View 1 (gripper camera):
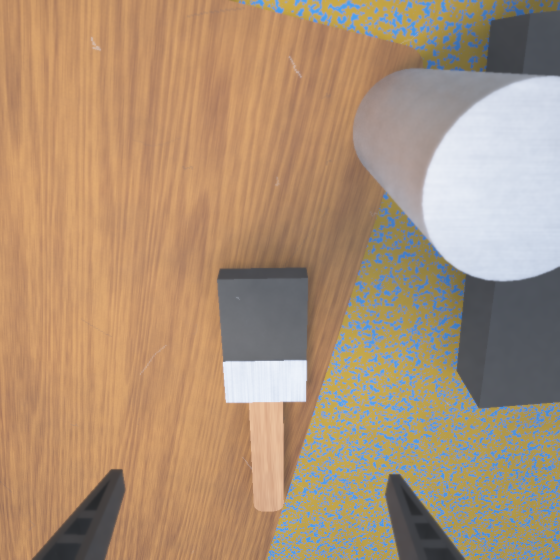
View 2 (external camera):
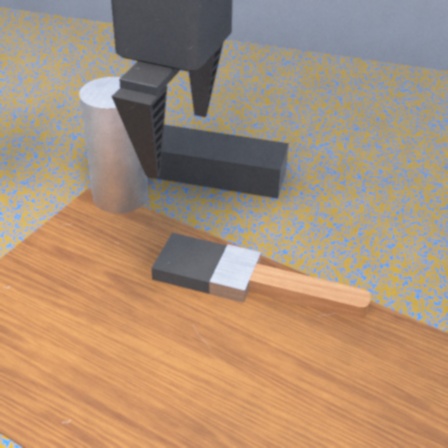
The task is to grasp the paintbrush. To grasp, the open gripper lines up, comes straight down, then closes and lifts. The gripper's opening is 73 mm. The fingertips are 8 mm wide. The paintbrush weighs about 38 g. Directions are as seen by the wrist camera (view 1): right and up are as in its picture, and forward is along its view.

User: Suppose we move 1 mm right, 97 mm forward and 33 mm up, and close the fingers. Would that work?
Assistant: Yes
